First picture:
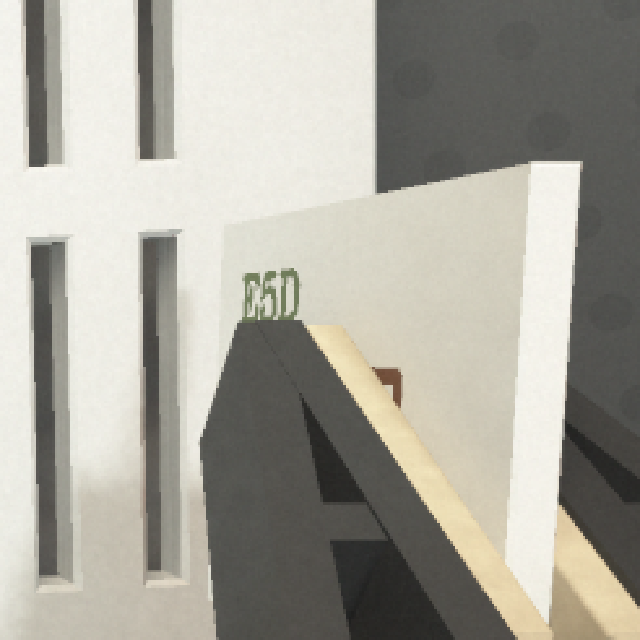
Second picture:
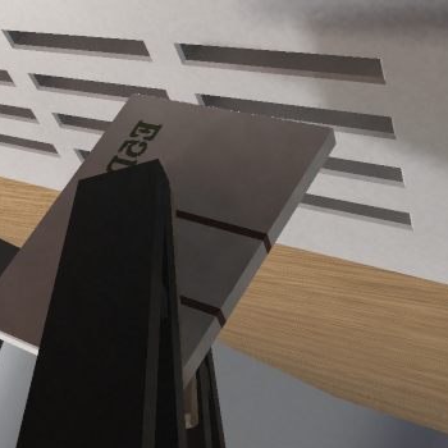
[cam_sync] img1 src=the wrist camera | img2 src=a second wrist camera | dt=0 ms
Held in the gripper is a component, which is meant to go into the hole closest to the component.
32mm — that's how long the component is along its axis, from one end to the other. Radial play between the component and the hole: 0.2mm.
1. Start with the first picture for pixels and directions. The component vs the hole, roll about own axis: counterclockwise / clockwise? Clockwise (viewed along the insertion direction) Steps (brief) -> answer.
Across its leading end, its midline runs from (222, 598) to (238, 225)
Matched to the hole, that would run from (232, 597) to (228, 226)
So it's rolled about 3° clockwise
=> Clockwise
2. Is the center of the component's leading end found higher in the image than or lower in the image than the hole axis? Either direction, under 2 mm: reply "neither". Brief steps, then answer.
Leading end at (230, 414), hole at (163, 410)
Gap along the axis ≈ 8.9 mm
Pushed straight in, it lands at (178, 408)
Its miss has a component of 3.3 px toward the top of the picture
Scale that way ≈ 14.23 px/mm
Offset = 3.3 / 14.23 = 0.2 mm
=> neither
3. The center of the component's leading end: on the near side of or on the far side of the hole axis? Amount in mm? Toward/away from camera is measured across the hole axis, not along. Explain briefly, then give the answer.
The first picture: leading end at (230, 414), hole at (163, 410)
The second picture: leading end at (228, 115), hole at (271, 62)
Let g be the gap along the axis, d the offset away from the first picture's camera, and s the offset downward in the first picture
s ≈ -0.2 mm
In the first picture it looks 4.0 mm out along the axis: 0.35 g + 0.94 d = 4.0
In the second picture it looks 6.6 mm out along the axis: 0.79 g - 0.53 d - 0.31 s = 6.6
Solving: g = 8.9 mm, d = 0.9 mm
=> 0.9 mm to the far side
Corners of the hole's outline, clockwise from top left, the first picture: (143, 237), (178, 235), (183, 579), (149, 581)
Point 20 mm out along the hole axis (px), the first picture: (292, 425)
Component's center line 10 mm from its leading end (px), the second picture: (179, 187)
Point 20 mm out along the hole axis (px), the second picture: (177, 202)
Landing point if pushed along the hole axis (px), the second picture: (269, 54)
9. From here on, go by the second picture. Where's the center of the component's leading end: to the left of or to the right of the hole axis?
Left
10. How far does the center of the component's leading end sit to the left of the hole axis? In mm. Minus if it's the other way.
0.7
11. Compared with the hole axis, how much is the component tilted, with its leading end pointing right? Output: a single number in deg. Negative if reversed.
0
